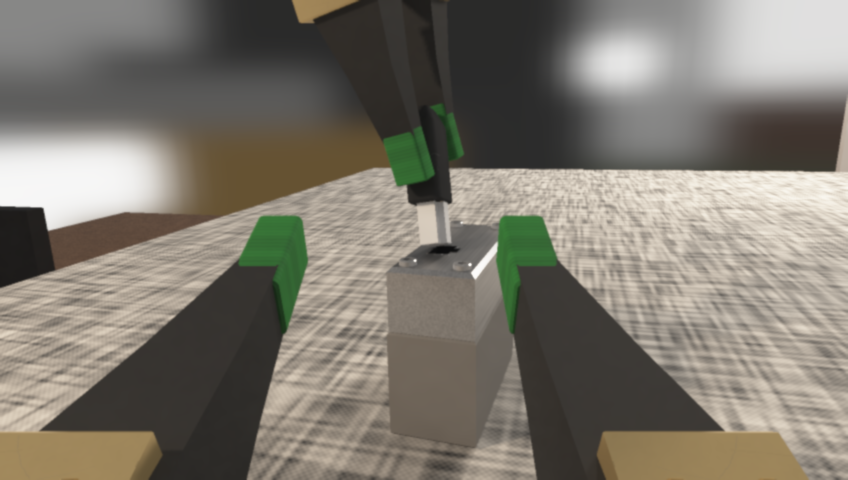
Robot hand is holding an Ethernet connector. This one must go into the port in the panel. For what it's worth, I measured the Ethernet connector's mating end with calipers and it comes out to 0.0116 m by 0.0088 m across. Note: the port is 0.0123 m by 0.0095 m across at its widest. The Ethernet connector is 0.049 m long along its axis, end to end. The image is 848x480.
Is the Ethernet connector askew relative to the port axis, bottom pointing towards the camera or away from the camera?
Towards

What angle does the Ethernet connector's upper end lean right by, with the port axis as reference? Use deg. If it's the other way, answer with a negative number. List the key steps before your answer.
Bottom at (434, 244)
30 mm back along its center line: (427, 162)
If it were straight, that would be at (433, 160)
The difference has a component of 6.5 px left
At about 2.83 px/mm, that's 6.5 / 2.83 = 2.3 mm
Its upper end leans asin(2.3 / 30) = 4° that way, so its bottom points right
=> -4

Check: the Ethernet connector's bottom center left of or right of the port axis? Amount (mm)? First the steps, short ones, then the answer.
Bottom at (434, 244), port at (442, 249)
Gap along the axis ≈ 2.2 mm
Pushed straight in, it lands at (434, 250)
Its miss has a component of 8.1 px left
Scale that way ≈ 2.78 px/mm
Offset = 8.1 / 2.78 = 2.9 mm
=> Left, 2.9 mm
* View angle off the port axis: 75 degrees
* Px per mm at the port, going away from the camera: 0.7
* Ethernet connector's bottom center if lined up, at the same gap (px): (442, 243)
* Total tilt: 19 degrees
